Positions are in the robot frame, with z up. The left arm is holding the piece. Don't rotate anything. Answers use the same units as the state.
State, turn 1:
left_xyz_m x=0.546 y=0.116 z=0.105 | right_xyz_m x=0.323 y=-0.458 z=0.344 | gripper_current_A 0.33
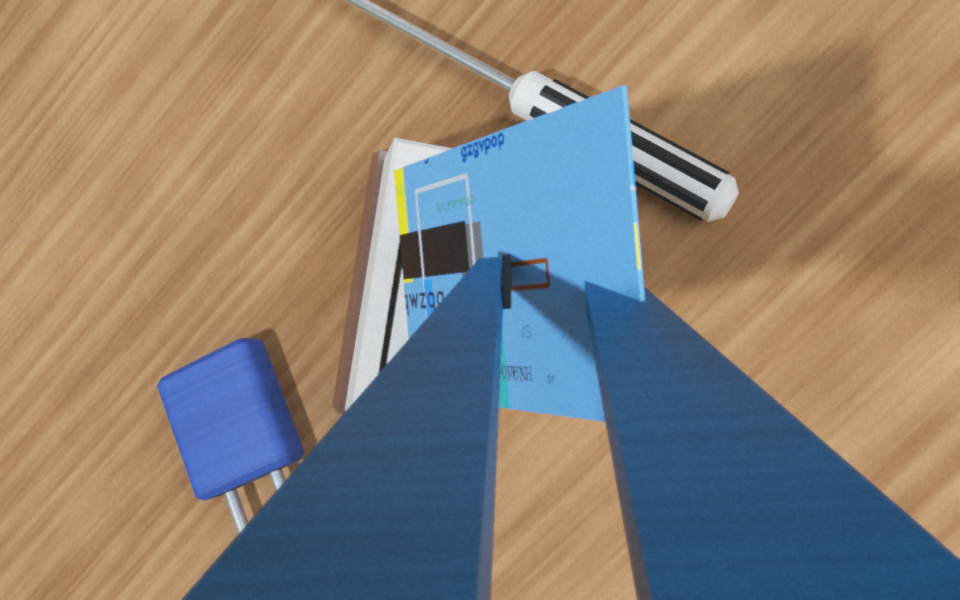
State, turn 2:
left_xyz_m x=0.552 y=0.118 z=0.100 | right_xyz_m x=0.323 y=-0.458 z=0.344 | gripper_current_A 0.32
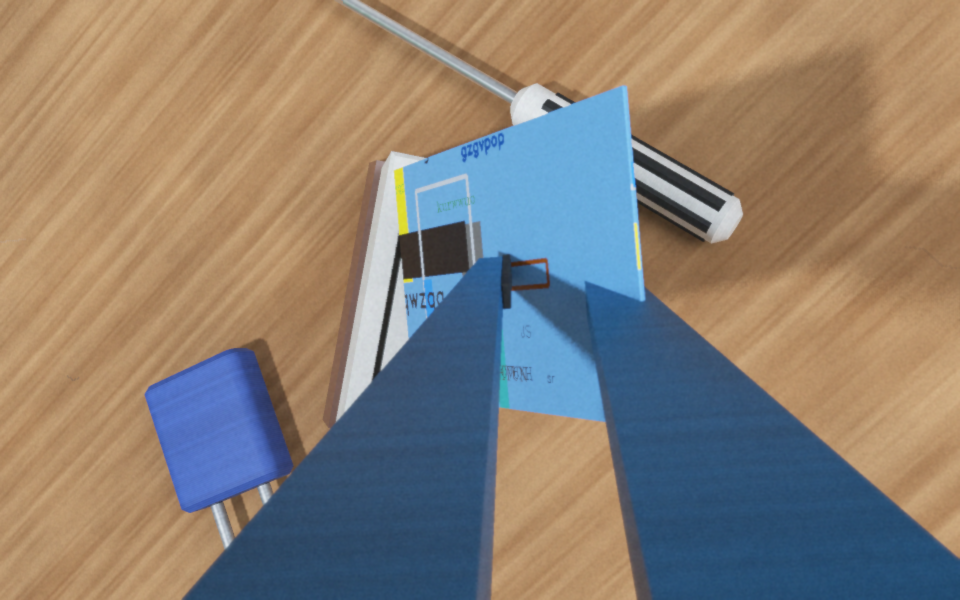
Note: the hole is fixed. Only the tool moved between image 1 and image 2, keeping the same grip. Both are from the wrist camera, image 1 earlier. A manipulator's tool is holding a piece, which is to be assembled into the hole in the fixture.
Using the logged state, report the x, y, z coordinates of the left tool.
x=0.552 y=0.118 z=0.100

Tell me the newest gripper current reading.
0.32 A

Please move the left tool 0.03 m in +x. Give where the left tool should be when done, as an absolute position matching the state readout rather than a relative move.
x=0.582 y=0.118 z=0.100
